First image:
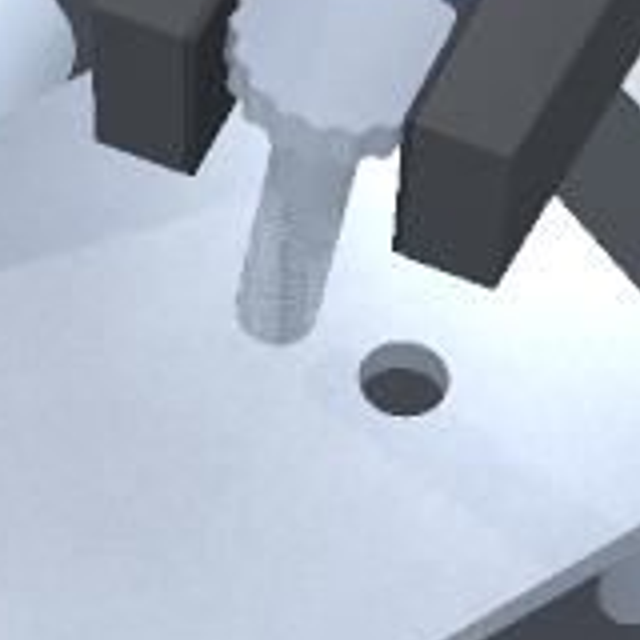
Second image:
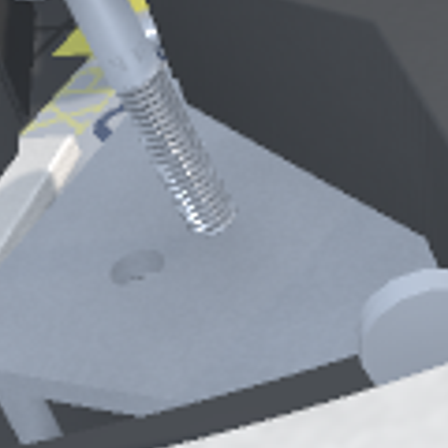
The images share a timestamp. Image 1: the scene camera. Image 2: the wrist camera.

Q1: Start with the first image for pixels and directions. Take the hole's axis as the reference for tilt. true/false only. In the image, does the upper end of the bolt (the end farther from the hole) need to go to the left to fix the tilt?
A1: true
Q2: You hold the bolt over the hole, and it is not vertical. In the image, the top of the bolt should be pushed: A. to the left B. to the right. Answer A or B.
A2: A
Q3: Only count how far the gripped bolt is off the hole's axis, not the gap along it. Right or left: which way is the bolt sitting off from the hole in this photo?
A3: left
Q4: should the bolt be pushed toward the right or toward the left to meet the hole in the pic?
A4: toward the right
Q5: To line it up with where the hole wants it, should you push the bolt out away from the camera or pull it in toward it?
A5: Pull in
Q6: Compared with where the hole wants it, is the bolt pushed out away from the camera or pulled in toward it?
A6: Pushed out
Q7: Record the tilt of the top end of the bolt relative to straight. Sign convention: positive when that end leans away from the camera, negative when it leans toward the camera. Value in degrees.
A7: -7°
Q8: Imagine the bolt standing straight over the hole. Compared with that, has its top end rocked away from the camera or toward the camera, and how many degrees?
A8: Toward the camera, 7 degrees.
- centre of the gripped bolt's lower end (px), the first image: [275, 310]
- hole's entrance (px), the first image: [403, 378]
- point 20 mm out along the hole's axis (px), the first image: [419, 213]
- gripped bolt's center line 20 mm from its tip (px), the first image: [310, 172]
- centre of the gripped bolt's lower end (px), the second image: [213, 221]
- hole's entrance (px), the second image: [137, 267]
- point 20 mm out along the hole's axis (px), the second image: [79, 124]
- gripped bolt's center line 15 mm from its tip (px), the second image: [156, 113]
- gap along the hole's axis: 3 mm
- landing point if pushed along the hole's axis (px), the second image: [220, 241]
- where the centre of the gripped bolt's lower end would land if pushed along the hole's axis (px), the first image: [274, 333]
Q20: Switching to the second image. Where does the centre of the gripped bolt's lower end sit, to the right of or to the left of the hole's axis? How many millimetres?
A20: 10 mm right
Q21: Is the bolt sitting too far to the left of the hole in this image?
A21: No
